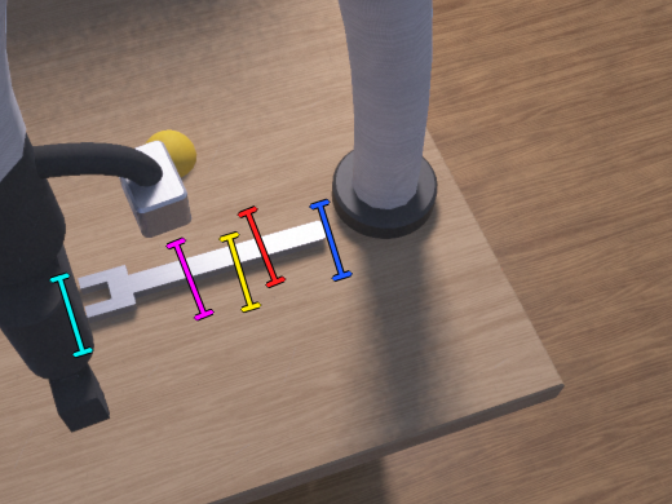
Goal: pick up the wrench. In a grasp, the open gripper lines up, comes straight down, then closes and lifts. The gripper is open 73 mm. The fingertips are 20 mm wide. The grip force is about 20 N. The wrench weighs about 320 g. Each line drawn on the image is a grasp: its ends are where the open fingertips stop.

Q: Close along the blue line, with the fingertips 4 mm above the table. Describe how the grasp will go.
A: It swings in the fingers, since they grip too far from its center of mass.
